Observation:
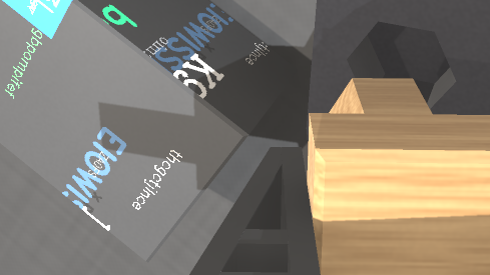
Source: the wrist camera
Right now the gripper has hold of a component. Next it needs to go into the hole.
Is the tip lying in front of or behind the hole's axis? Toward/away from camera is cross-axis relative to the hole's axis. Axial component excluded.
behind
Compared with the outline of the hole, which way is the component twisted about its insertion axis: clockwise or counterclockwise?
It's twisted counterclockwise.
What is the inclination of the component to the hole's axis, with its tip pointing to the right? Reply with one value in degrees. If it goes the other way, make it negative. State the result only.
-18
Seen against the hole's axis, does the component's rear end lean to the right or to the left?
right
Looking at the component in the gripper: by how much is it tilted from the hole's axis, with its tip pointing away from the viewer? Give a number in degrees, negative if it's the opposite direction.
+13
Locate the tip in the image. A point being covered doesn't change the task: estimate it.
(378, 125)
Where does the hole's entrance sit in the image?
(400, 70)
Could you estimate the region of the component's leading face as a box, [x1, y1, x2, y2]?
[327, 80, 430, 167]
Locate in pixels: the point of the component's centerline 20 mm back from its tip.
(402, 189)
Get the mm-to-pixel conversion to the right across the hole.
6.2
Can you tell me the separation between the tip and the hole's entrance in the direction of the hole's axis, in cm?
1.38
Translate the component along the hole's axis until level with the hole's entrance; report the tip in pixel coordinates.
(397, 86)
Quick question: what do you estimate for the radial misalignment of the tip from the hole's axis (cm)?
0.30
